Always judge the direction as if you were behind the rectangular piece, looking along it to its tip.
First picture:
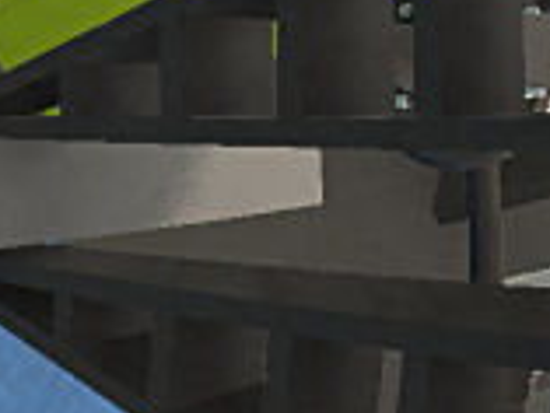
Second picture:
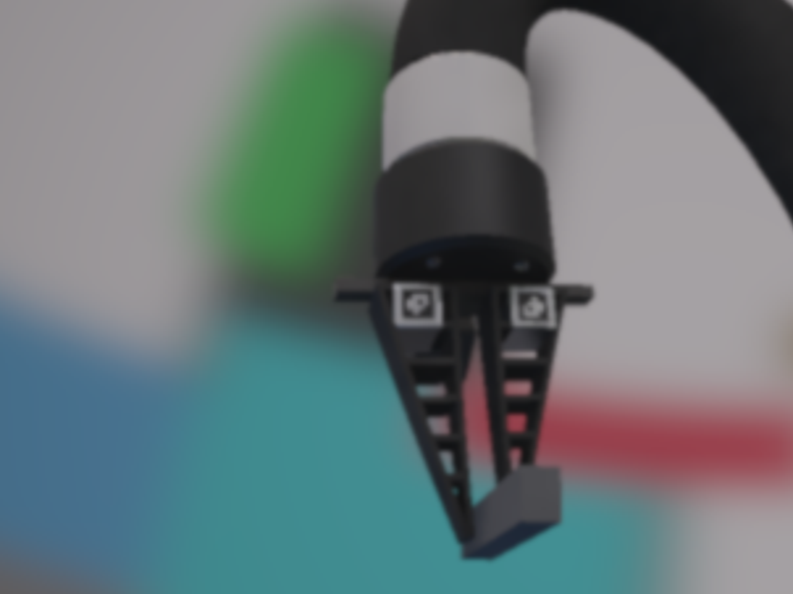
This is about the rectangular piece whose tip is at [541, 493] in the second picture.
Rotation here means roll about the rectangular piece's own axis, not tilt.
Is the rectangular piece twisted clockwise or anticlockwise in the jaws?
anticlockwise
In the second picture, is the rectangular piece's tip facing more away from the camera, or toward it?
toward
